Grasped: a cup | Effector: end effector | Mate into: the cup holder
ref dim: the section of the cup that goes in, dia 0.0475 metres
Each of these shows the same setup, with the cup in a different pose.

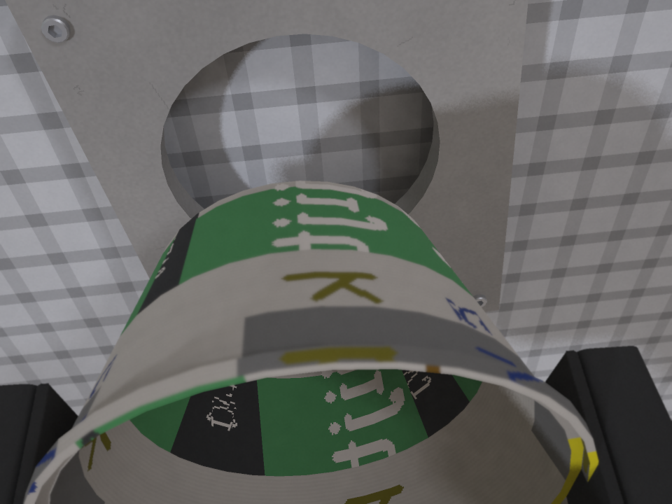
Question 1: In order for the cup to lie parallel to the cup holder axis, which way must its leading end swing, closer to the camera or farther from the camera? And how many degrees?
Closer, 2 degrees
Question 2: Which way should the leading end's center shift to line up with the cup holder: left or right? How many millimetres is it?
Right, 2.5 mm

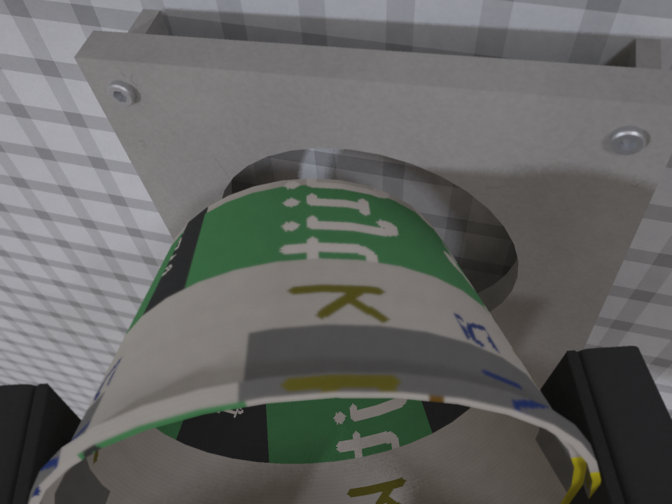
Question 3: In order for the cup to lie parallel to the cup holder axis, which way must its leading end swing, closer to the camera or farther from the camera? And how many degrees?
Closer, 12 degrees
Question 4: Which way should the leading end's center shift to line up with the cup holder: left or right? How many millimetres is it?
Right, 7.8 mm

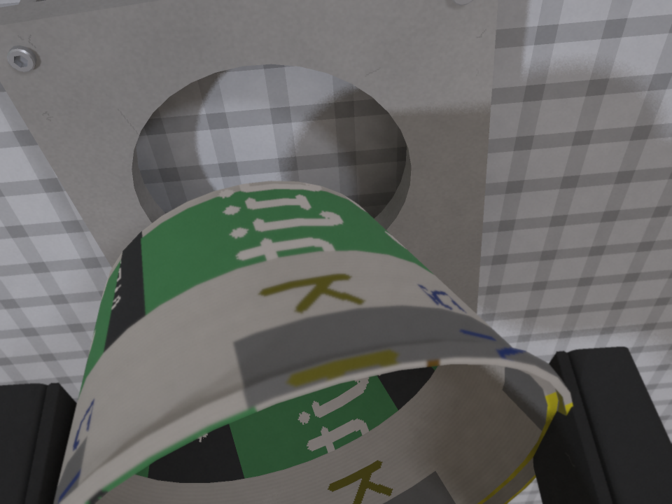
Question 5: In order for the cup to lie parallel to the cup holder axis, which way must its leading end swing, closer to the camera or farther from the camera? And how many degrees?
Closer, 2 degrees
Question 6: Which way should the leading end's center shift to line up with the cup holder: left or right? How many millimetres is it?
Right, 4.1 mm

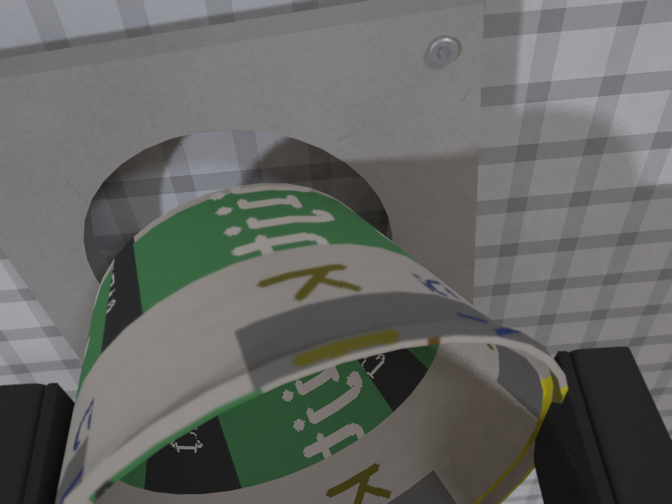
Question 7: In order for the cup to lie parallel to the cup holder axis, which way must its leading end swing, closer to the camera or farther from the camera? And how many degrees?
Closer, 2 degrees
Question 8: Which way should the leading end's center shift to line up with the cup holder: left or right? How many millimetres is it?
Left, 0.3 mm

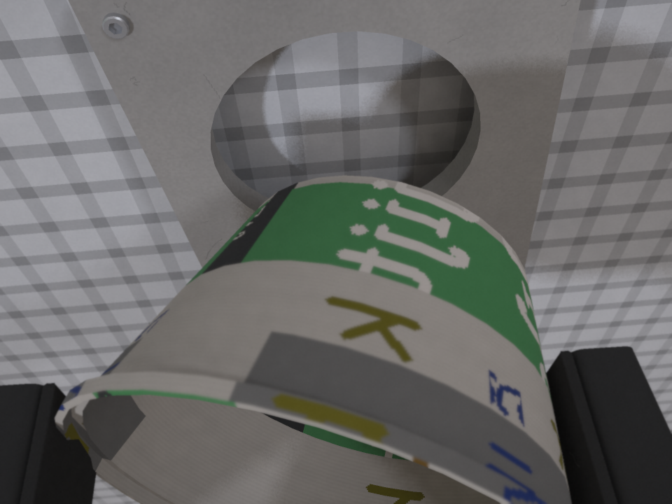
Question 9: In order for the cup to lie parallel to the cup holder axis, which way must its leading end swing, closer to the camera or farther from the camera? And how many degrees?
Closer, 3 degrees
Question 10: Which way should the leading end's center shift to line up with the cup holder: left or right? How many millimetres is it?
Left, 3.4 mm

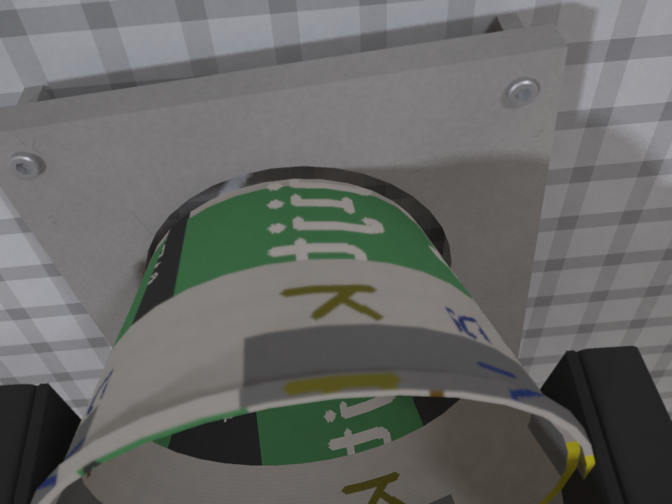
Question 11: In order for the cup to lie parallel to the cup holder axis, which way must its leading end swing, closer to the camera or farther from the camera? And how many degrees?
Farther, 1 degree
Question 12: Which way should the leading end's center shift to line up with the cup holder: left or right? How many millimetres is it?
Right, 1.5 mm

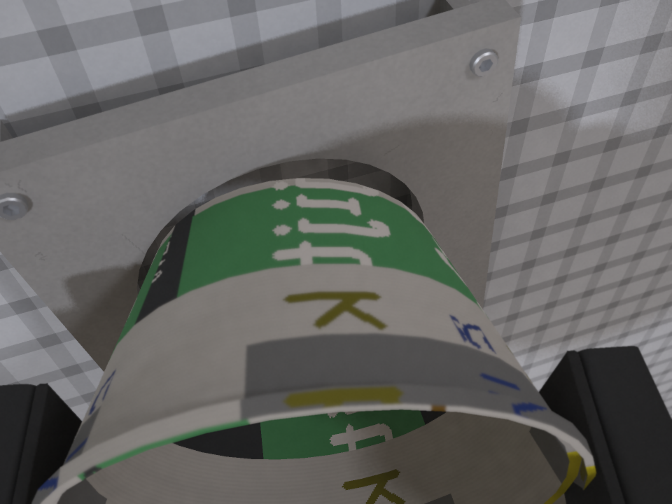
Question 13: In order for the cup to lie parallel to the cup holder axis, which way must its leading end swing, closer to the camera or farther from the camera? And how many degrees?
Closer, 2 degrees

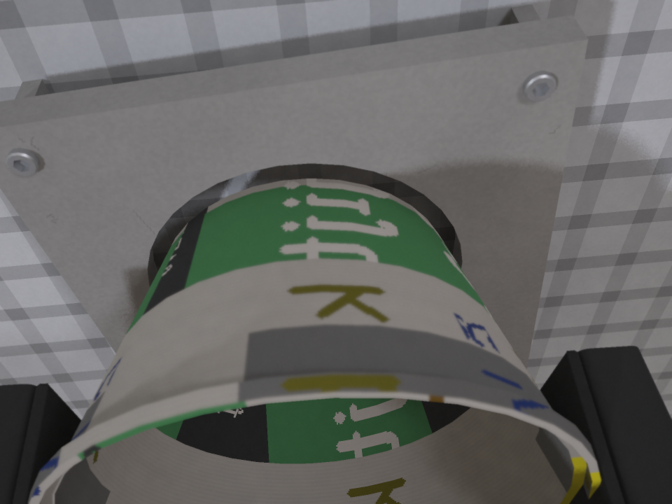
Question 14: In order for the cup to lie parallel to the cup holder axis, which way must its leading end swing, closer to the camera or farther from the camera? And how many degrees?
0 degrees
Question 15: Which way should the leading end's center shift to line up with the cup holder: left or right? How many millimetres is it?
0.0 mm
